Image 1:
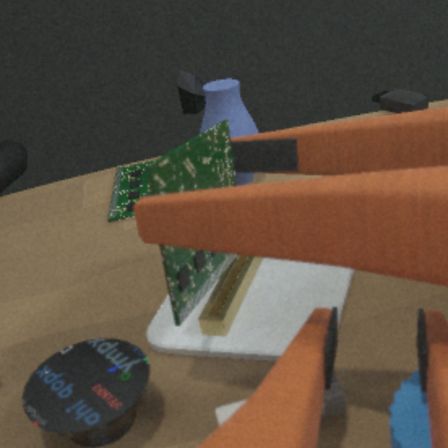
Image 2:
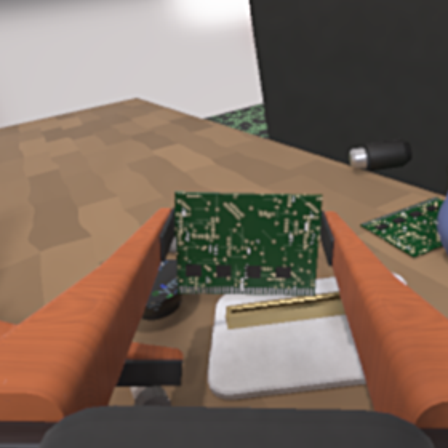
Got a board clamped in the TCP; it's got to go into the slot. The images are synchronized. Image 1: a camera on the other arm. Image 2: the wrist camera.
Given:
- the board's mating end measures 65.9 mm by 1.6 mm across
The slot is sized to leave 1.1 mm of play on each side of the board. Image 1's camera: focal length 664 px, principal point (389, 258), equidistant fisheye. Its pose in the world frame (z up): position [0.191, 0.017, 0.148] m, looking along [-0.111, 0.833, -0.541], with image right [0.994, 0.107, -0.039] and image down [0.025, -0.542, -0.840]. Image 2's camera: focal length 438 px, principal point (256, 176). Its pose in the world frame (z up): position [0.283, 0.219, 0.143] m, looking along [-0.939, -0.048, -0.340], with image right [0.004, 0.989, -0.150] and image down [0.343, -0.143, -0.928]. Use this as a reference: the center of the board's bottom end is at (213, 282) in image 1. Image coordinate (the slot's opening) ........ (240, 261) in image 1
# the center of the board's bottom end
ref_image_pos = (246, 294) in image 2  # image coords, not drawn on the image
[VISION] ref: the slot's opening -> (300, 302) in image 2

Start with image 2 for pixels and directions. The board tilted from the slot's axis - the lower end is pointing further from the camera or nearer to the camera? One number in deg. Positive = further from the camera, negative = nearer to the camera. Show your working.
Lower end at (246, 294)
50 mm back along its center line: (248, 197)
If it were straight, that would be at (228, 199)
The difference has a component of 0.9 px further from the camera
At about 0.86 px/mm, that's 0.9 / 0.86 = 1.0 mm
Its upper end leans asin(1.0 / 50) = 1° that way, so its lower end points nearer to the camera
=> -1
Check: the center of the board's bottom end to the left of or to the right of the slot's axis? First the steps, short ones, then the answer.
Lower end at (246, 294), slot at (300, 302)
Gap along the axis ≈ 7.8 mm
Pushed straight in, it lands at (248, 307)
Its miss has a component of 52.2 px to the left
Scale that way ≈ 2.06 px/mm
Offset = 52.2 / 2.06 = 25.3 mm
=> Left
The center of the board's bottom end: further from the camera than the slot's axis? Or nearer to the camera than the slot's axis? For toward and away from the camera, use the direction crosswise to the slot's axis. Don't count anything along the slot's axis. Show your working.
Image 2: lower end at (246, 294), slot at (300, 302)
Image 1: lower end at (213, 282), slot at (240, 261)
Let g be the gap along the axis, d the offset away from image 2's camera, and s the offset to the right in image 2
s ≈ -25.3 mm
In image 2 it looks 6.6 mm out along the axis: 0.8 g + 0.59 d + 0.04 s = 6.6
In image 1 it looks -10.7 mm across the axis (right is positive): -0.94 d + 0.33 s = -10.7
Solving: g = 7.7 mm, d = 2.5 mm
=> Further
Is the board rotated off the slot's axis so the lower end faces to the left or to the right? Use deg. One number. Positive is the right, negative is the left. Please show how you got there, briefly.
Lower end at (246, 294)
50 mm back along its center line: (248, 197)
If it were straight, that would be at (228, 199)
The difference has a component of 19.9 px to the right
At about 2.25 px/mm, that's 19.9 / 2.25 = 8.8 mm
Its upper end leans asin(8.8 / 50) = 10° that way, so its lower end points to the left
=> -10
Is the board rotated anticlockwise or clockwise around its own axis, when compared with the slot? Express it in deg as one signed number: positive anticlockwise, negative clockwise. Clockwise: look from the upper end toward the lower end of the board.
0
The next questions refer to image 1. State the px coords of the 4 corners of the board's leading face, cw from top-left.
(239, 249), (243, 249), (181, 325), (176, 325)
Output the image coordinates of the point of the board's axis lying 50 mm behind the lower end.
(192, 144)
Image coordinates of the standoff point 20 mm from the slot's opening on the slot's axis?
(231, 217)
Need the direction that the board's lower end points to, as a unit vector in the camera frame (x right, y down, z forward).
[0.05, 0.92, 0.38]
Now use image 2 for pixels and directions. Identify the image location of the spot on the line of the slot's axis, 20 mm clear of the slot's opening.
(296, 266)
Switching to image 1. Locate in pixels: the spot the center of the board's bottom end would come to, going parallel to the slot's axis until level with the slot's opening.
(217, 300)
